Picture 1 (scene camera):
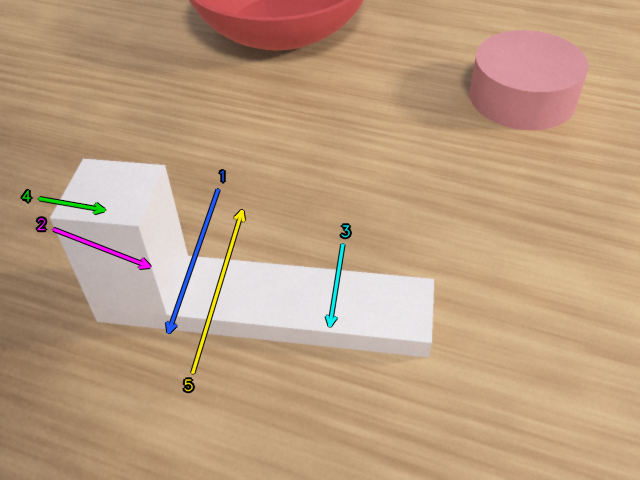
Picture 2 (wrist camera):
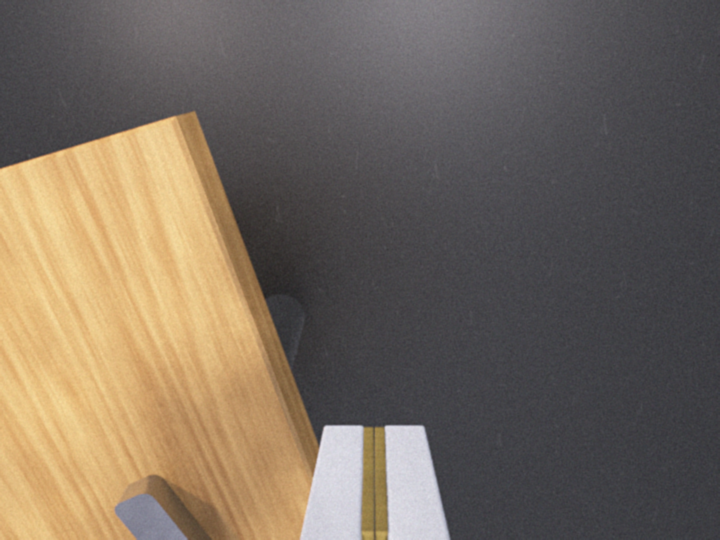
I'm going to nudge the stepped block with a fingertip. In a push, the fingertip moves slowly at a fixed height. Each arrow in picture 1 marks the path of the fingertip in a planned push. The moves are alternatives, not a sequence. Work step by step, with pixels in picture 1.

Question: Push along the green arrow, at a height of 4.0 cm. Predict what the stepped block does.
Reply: Center of mass: (192, 268)
Path: (40, 198) to (103, 209)
Looking along the push, its line passes 0.4 cm left of the center of mass.
That leaves almost no lever to turn it.
Answer: It slides along with almost no turn.

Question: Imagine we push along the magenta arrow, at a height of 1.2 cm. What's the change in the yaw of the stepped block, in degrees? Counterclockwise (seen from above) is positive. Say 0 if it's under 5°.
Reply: Center of mass: (192, 268)
Path: (54, 229) to (148, 266)
Looking along the push, its line passes 0.1 cm right of the center of mass.
That leaves almost no lever to turn it.
Answer: 0
